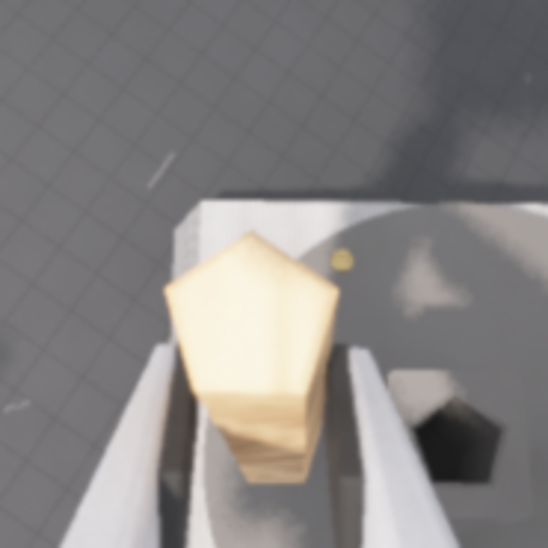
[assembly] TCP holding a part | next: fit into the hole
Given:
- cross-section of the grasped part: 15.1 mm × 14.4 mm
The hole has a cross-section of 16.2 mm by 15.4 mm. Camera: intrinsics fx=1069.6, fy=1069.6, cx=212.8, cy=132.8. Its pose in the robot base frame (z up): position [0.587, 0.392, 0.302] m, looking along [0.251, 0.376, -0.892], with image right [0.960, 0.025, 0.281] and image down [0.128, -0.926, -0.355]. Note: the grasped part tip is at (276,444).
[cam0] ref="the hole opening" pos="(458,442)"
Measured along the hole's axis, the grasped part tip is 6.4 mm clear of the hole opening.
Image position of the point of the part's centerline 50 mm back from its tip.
(268,402)
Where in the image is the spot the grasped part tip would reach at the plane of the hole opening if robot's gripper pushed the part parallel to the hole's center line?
(276,448)
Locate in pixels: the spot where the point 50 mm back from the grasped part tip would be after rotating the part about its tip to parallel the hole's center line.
(282,403)
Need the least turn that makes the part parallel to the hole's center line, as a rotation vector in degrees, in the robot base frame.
[0, 2, 0]
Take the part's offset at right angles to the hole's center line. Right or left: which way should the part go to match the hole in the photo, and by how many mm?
Right, 32.6 mm
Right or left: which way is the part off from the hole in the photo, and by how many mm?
Left, 32.6 mm
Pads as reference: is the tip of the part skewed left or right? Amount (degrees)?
right, 2 degrees
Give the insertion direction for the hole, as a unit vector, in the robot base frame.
[0.32, 0.00, -0.95]
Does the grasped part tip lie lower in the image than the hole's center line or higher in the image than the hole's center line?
lower
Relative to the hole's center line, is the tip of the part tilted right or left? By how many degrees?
right, 2 degrees
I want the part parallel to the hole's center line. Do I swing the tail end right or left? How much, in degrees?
right, 2 degrees
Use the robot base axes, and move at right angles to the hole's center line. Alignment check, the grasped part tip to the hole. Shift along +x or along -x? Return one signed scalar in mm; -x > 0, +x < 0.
-30.9
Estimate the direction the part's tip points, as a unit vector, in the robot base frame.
[0.35, 0.00, -0.94]
